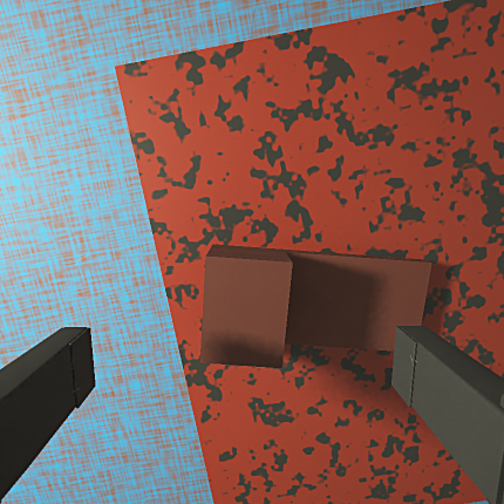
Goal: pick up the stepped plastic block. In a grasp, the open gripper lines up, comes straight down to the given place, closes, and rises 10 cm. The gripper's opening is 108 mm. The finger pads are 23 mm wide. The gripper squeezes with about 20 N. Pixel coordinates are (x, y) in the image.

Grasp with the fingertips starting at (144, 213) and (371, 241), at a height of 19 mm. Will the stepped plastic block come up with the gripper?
No.
